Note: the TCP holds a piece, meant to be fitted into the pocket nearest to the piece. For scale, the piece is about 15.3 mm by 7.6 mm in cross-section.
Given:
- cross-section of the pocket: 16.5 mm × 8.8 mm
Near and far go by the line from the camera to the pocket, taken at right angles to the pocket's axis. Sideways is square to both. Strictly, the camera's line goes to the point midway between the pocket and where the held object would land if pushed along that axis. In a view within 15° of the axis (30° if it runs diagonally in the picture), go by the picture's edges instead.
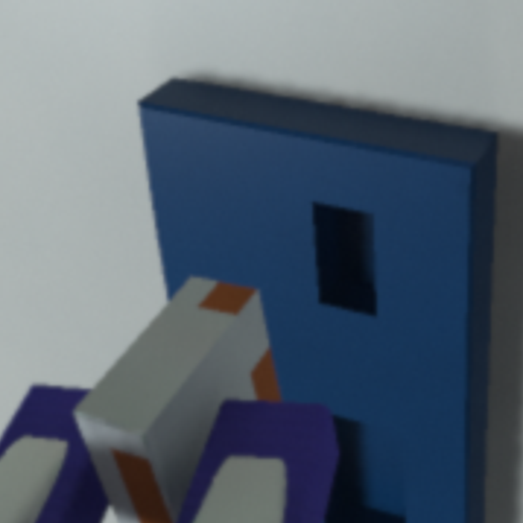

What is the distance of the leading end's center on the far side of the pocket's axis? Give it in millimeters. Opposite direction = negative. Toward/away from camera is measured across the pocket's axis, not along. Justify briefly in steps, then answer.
Leading end at [239, 342], pocket at [344, 260]
Gap along the axis ≈ 32.6 mm
Pushed straight in, it lands at [365, 193]
Its miss has a component of 64.8 px closer to the camera
Scale that way ≈ 5.88 px/mm
Offset = 64.8 / 5.88 = 11.0 mm
Answer: -11.0
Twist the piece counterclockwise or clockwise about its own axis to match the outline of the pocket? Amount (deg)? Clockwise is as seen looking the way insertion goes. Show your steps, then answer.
Across its leading end, its midline runs from [208, 335] to [272, 349]
Matched to the pocket, that would run from [207, 333] to [272, 350]
So it's rolled about 3° counterclockwise
Answer: clockwise, 3°
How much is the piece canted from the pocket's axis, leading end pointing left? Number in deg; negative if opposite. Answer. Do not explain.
+2
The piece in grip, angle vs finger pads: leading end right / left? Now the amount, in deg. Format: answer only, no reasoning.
right, 14°
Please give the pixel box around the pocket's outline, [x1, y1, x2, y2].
[311, 201, 377, 317]
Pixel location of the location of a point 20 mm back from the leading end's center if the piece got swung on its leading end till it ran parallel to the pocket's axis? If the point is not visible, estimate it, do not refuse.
[133, 470]
